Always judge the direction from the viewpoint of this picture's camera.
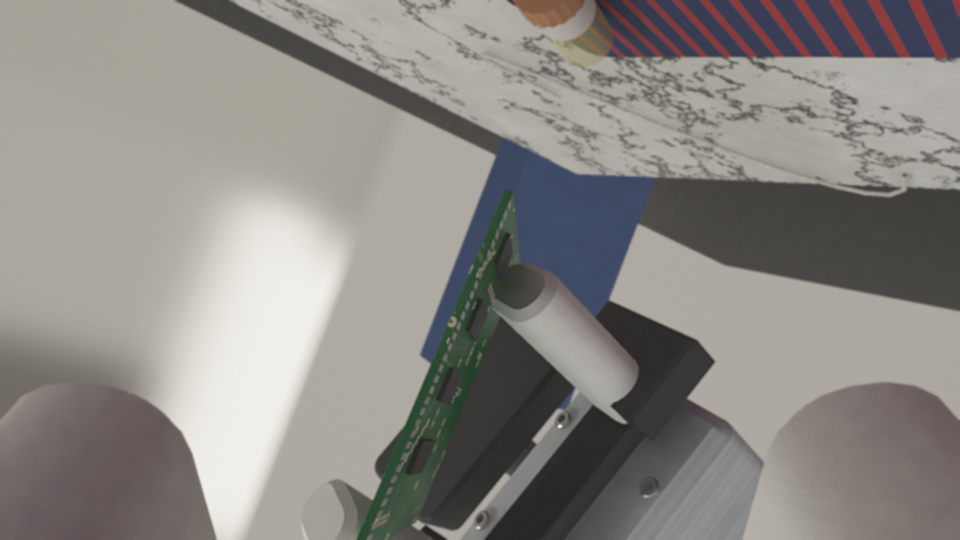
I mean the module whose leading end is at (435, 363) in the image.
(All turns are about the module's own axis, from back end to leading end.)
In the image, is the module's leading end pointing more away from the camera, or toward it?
Toward
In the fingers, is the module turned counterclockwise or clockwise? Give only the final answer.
Counterclockwise
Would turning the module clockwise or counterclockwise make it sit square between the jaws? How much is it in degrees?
Clockwise, 18 degrees
